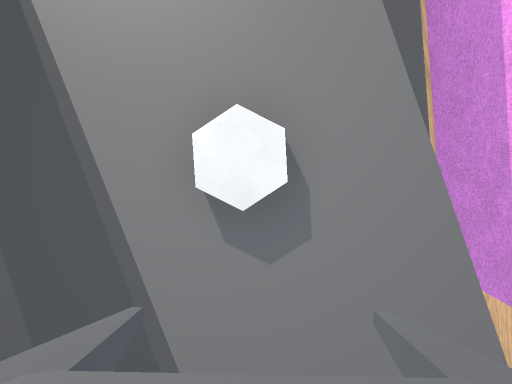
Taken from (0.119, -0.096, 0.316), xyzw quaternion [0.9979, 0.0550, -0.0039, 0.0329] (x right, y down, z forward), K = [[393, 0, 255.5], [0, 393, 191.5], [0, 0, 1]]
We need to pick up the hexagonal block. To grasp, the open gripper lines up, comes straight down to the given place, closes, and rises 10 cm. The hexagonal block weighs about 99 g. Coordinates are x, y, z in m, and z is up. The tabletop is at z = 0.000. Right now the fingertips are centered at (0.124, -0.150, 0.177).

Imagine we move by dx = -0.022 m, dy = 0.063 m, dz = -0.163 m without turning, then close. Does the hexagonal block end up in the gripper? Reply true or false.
true

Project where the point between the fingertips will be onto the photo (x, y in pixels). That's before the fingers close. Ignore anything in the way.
(240, 150)

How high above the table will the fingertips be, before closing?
0.014 m

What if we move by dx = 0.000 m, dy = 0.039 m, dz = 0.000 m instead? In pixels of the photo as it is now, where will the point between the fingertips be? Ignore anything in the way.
(270, 208)

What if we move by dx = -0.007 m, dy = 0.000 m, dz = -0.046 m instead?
(244, 277)

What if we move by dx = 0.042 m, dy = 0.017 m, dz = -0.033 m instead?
(356, 259)
